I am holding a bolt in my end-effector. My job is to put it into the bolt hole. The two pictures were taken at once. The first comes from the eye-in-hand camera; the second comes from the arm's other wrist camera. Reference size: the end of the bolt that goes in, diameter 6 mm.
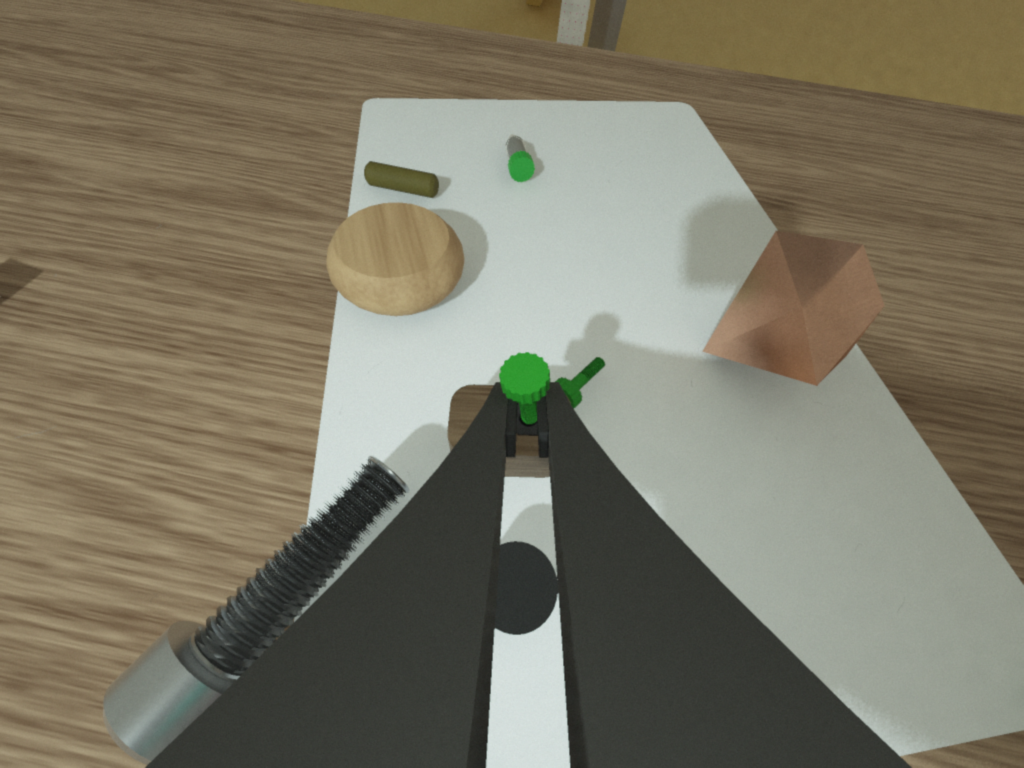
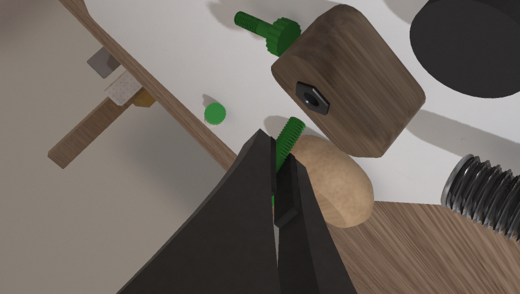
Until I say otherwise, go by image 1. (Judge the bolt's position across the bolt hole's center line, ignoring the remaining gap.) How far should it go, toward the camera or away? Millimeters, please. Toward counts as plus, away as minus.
-4 mm

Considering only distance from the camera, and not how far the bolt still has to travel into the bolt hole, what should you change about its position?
Move it farther from the camera

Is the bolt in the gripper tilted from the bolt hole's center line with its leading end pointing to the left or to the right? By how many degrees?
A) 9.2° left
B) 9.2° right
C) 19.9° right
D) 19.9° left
B

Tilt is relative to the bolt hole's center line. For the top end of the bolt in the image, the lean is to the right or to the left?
left

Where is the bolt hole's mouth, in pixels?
(528, 417)

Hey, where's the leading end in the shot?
(530, 416)

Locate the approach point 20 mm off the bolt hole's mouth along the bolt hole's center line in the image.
(534, 390)

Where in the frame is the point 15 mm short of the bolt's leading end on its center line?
(527, 394)

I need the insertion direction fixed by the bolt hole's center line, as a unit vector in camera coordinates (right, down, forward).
[-0.06, 0.51, 0.86]

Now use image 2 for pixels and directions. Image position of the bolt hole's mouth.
(310, 100)

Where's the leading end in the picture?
(298, 121)

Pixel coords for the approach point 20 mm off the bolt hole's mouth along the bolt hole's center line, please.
(272, 143)

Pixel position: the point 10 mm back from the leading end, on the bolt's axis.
(281, 147)

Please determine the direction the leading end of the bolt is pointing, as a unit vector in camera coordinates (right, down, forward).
[0.53, -0.82, 0.20]

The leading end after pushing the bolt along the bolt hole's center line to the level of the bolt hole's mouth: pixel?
(317, 99)

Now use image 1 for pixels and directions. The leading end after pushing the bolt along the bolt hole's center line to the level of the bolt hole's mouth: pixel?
(527, 428)
